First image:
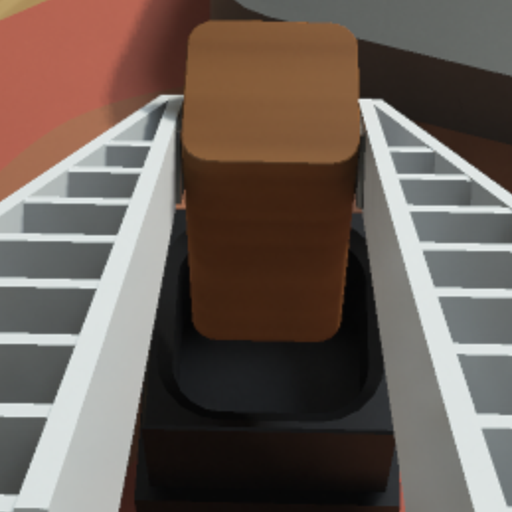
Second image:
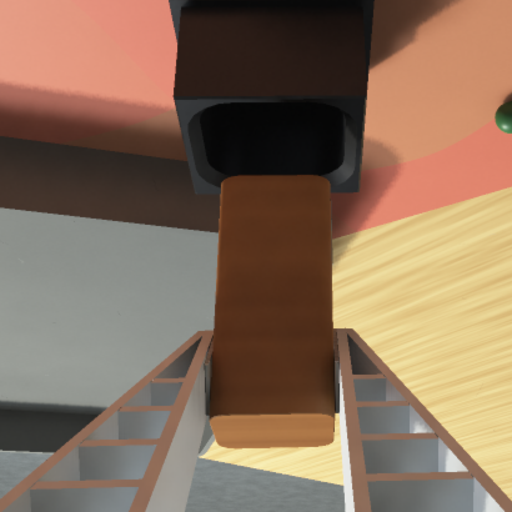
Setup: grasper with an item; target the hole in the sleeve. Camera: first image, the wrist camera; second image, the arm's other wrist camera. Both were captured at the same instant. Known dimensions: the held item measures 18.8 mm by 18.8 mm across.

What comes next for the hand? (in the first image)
It's lined up and straight, so slide it straight in.
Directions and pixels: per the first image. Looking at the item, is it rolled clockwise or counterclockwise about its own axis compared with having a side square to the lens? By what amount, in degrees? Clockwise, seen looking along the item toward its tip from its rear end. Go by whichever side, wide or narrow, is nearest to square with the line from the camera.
0°
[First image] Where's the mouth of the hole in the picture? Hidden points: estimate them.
(271, 314)
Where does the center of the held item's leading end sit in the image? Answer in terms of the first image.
(267, 274)
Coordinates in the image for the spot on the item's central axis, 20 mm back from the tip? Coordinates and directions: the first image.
(269, 192)
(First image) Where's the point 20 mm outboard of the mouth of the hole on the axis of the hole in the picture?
(273, 239)
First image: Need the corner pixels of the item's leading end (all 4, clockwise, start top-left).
(198, 209), (339, 213), (341, 343), (191, 339)
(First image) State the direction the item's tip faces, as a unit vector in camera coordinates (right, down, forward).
[-0.01, 0.63, 0.78]
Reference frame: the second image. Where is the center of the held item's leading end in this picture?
(277, 202)
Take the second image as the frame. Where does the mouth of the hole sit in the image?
(274, 150)
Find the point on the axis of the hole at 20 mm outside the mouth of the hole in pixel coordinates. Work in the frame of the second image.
(272, 247)
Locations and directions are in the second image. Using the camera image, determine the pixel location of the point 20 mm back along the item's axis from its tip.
(275, 306)
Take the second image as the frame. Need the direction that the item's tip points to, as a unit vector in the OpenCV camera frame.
[-0.03, -0.85, 0.52]
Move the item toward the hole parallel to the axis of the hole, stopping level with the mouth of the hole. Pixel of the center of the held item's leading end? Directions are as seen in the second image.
(277, 150)
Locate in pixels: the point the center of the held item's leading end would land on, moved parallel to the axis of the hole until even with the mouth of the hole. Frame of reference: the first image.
(266, 314)
